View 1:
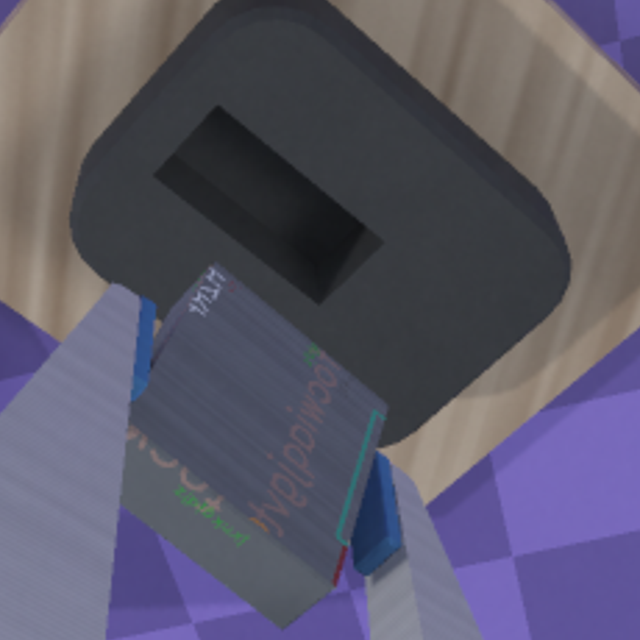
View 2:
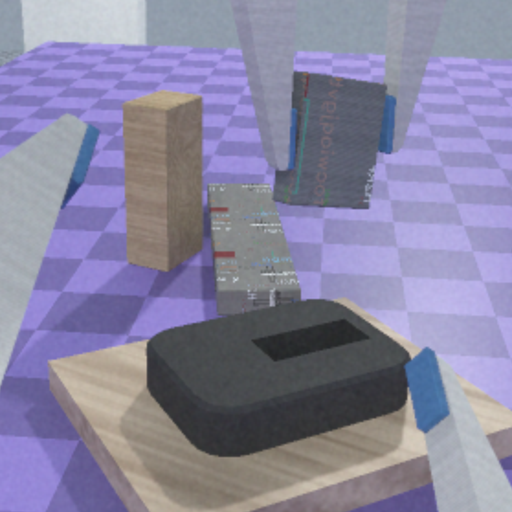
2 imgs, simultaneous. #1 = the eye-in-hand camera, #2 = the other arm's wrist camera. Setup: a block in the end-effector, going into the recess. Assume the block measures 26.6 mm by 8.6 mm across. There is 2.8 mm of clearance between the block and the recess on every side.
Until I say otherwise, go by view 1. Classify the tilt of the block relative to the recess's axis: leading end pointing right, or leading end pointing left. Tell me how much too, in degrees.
right, 14°
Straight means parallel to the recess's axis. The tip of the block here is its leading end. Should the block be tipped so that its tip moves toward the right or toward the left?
Its tip should move toward the left.
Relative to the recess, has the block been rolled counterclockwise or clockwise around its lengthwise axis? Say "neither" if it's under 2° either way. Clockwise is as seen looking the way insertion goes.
counterclockwise
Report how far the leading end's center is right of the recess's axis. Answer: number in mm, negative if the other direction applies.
0.6
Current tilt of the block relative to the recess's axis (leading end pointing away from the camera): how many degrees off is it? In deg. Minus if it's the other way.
2
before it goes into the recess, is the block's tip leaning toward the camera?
no
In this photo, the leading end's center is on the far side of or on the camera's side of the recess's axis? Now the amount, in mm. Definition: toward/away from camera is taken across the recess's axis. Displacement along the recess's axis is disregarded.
camera's side, 0.9 mm
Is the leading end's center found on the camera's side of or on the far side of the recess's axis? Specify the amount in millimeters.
camera's side, 0.9 mm
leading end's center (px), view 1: [281, 354]
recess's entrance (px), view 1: [270, 209]
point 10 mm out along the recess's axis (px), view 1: [271, 241]
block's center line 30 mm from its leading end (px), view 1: [215, 504]
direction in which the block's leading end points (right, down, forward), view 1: [0.24, -0.52, 0.82]
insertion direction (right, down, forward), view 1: [0.00, -0.55, 0.84]
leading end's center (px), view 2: [321, 205]
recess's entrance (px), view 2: [311, 339]
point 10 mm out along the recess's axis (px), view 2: [312, 307]
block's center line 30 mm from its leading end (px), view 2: [336, 93]
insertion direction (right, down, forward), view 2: [-0.03, 0.93, 0.37]
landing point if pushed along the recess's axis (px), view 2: [314, 340]
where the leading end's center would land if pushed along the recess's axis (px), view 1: [274, 203]
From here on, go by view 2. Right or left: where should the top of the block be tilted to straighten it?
left
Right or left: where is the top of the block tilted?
right
